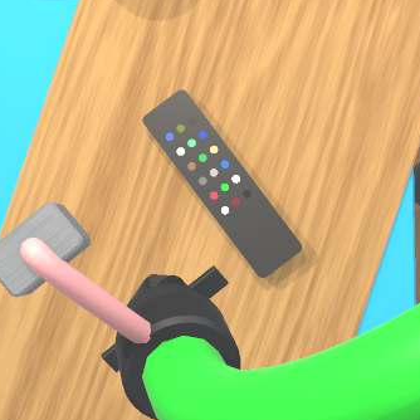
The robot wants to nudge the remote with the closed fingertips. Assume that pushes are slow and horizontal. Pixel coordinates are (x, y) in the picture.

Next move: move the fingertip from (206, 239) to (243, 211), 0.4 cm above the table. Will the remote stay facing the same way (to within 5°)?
No.
